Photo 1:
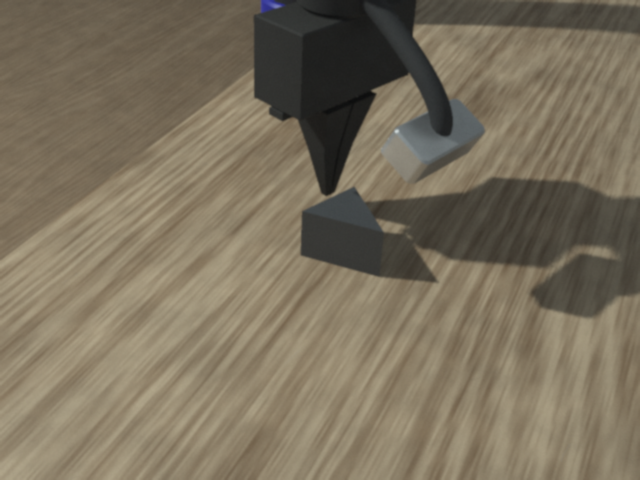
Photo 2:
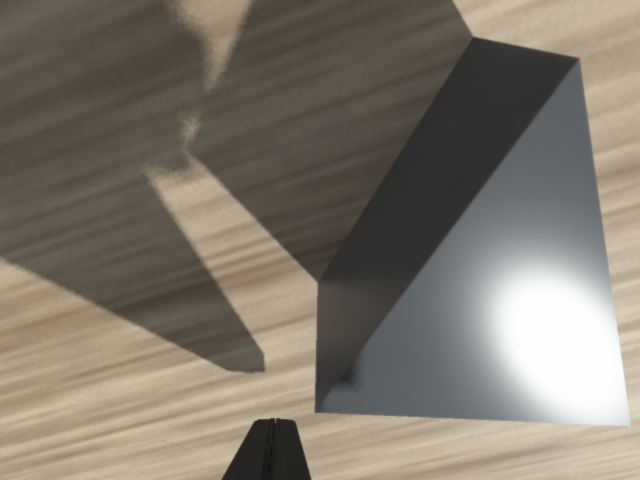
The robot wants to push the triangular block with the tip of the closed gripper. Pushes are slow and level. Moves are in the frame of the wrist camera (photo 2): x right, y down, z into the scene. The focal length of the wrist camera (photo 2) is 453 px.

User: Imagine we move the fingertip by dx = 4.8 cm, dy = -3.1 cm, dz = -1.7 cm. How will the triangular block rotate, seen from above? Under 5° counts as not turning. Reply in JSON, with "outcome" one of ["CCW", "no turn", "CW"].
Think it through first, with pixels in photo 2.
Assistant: The push goes from [275, 425] to [507, 303].
In photo 2, it goes mostly right.
The center of mass is at [463, 262]. Projected to the push's height, it's at [452, 242].
The push's line passes below the center of mass.
Pushing right, below the center of mass, turns it counterclockwise.
Answer: {"outcome": "CCW"}

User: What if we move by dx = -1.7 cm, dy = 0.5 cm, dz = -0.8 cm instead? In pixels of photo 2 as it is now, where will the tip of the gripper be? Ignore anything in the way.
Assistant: [193, 463]

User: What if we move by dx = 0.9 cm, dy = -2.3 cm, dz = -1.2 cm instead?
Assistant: [312, 340]
